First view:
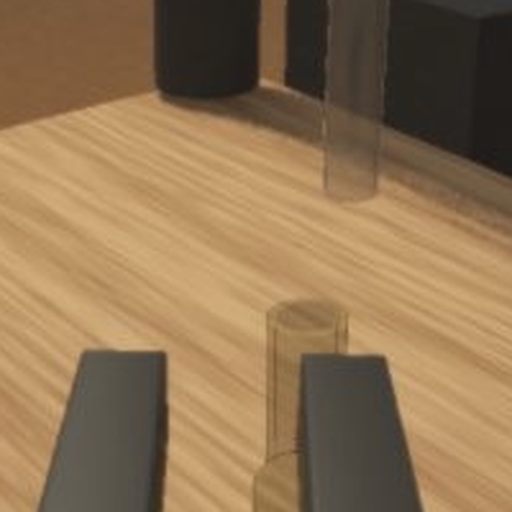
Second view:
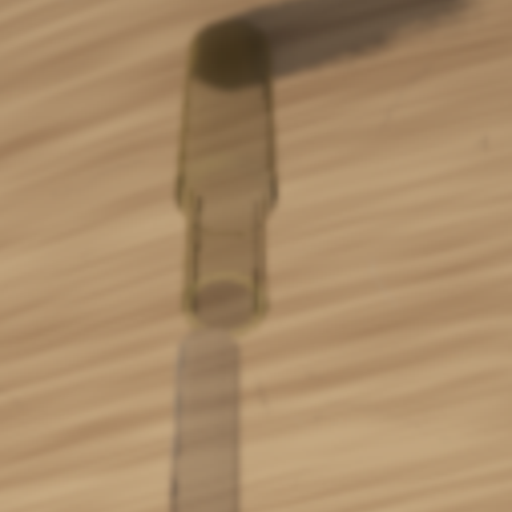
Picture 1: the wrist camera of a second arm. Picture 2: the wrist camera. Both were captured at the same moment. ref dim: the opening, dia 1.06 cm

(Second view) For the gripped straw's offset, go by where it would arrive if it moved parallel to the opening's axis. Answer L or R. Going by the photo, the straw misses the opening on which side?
L
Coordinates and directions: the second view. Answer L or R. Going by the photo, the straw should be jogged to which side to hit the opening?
R
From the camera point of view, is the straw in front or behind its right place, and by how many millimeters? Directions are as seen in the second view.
In front, 7.4 mm
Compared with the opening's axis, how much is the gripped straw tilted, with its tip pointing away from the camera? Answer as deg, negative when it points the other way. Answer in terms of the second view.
0
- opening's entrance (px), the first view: (307, 316)
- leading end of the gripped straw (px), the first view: (349, 192)
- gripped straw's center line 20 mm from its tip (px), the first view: (355, 75)
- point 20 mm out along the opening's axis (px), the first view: (310, 207)
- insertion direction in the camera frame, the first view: [-0.03, 0.80, 0.60]
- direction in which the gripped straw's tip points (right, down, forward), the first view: [-0.04, 0.80, 0.60]
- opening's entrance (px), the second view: (224, 306)
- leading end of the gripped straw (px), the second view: (208, 351)
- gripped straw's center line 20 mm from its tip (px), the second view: (206, 445)
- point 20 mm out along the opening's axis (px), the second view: (223, 386)
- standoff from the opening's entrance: 20.9 mm
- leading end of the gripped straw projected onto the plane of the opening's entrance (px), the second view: (210, 268)
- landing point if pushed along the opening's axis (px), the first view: (344, 305)
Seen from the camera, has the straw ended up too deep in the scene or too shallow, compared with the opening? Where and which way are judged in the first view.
Too deep
